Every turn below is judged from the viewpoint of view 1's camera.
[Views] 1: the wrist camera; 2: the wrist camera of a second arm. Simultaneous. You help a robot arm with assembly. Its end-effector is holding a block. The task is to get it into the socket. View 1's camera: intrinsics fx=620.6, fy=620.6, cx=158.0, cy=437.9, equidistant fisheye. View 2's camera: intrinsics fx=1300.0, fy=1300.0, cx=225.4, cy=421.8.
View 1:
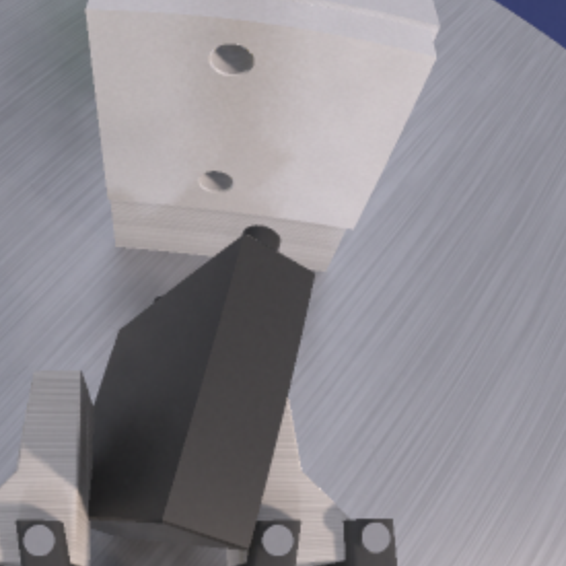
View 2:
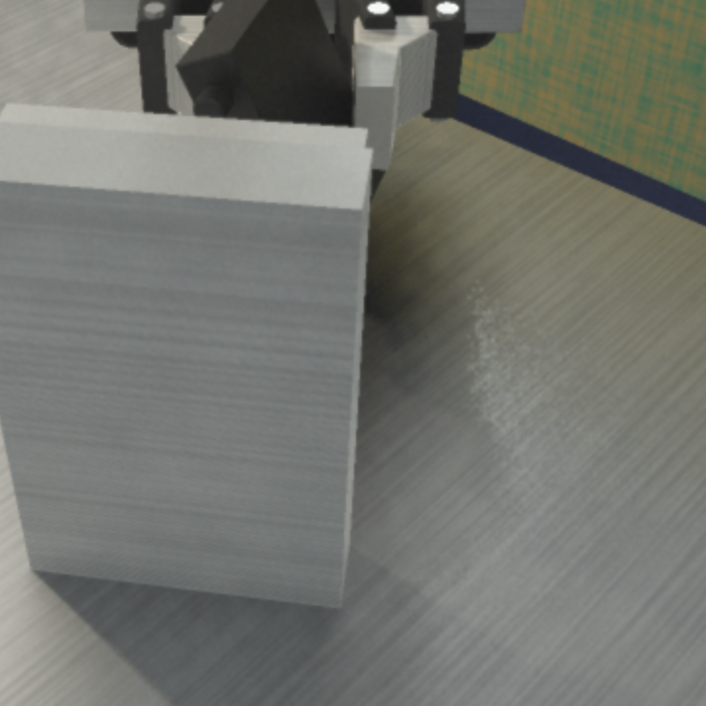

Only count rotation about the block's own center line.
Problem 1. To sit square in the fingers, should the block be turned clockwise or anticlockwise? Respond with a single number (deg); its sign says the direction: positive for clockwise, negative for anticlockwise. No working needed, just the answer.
-24
